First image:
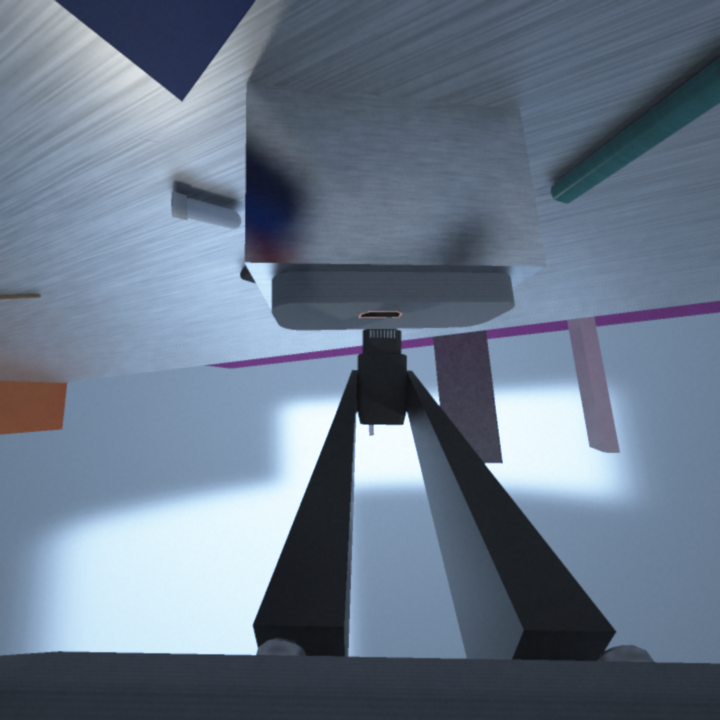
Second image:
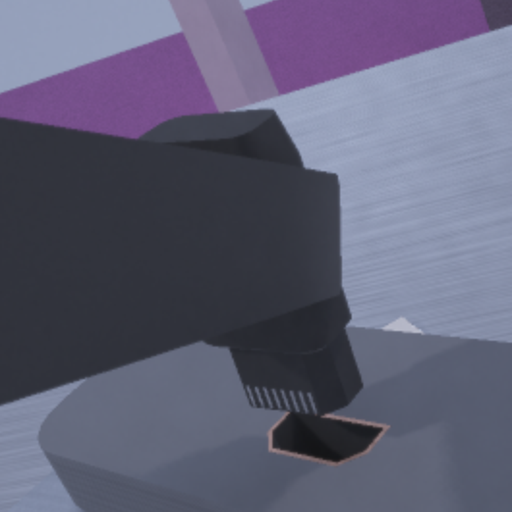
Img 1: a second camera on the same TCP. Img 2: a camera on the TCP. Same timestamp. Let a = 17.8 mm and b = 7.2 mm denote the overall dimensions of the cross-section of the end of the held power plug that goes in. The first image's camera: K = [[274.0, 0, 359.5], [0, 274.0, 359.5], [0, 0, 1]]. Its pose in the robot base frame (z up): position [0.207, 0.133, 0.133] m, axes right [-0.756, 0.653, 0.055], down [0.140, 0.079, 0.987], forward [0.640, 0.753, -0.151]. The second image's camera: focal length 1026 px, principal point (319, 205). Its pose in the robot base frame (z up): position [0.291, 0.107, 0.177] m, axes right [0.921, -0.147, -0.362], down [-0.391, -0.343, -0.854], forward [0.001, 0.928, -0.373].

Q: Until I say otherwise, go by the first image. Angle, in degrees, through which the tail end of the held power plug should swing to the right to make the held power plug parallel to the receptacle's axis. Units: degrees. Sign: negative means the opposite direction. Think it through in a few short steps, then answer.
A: Tip at (382, 330)
30 mm back along its center line: (381, 396)
If it were straight, that would be at (386, 396)
The difference has a component of 4.9 px to the left
At about 2.24 px/mm, that's 4.9 / 2.24 = 2.2 mm
Its tail end leans asin(2.2 / 30) = 4° that way, so its tip points to the right
Answer: 4
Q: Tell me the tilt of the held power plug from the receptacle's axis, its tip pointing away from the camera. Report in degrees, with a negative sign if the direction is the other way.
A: -3
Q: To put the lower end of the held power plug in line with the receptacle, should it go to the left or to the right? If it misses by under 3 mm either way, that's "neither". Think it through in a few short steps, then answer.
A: Tip at (382, 330), receptacle at (380, 314)
Gap along the axis ≈ 7.7 mm
Pushed straight in, it lands at (380, 314)
Its miss has a component of 0.1 px to the right
Scale that way ≈ 2.15 px/mm
Offset = 0.1 / 2.15 = 0.0 mm
Answer: neither
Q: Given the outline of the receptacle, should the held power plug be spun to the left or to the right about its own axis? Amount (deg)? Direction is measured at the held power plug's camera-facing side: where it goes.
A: 7° right
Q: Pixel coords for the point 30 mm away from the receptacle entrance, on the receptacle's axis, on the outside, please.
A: (385, 378)
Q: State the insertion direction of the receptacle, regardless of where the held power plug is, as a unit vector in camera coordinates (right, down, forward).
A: [-0.05, -0.99, 0.15]
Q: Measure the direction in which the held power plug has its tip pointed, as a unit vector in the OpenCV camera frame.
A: [0.01, -1.00, 0.10]
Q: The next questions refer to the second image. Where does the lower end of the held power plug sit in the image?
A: (299, 397)
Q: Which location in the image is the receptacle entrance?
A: (320, 437)
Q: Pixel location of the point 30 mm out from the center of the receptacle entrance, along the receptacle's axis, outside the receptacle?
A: (239, 265)
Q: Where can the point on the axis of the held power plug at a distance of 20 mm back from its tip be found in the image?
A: (256, 276)
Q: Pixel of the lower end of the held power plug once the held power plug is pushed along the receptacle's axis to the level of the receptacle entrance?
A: (319, 438)
